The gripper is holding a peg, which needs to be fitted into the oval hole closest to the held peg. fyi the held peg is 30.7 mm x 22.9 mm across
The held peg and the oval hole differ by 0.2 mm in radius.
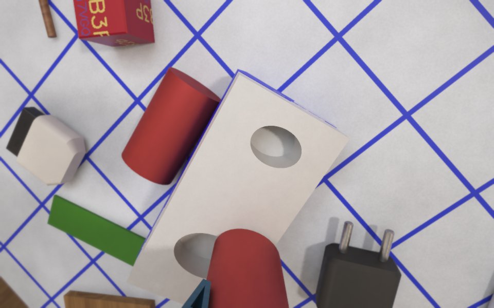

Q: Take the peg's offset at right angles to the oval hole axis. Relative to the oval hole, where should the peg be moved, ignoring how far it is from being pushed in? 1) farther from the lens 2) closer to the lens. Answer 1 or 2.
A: 1

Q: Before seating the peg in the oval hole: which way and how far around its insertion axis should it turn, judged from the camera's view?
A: clockwise 2.5°

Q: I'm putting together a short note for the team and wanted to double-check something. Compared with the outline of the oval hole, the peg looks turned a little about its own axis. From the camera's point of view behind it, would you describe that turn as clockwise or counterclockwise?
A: Counterclockwise

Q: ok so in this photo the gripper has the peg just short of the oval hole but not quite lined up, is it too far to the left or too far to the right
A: too far to the right

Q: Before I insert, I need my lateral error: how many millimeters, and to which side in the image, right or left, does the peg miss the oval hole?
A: 17 mm, right

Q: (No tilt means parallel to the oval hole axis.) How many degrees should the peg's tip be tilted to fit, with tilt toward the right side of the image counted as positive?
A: -3.5°

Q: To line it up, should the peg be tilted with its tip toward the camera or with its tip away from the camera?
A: Tilt it 6.5° with its tip toward the camera.
